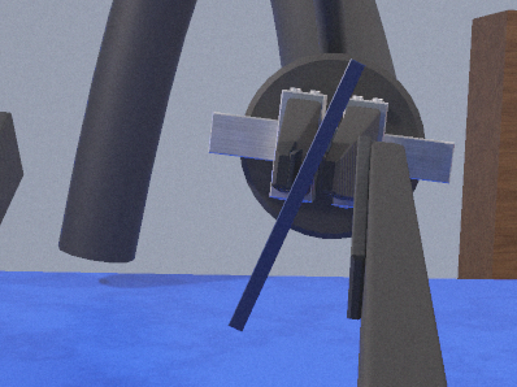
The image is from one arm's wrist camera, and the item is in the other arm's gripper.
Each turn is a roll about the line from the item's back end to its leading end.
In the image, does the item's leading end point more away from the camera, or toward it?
toward
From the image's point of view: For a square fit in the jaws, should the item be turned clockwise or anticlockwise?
anticlockwise
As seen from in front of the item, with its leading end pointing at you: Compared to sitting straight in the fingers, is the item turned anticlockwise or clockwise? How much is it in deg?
18 degrees clockwise
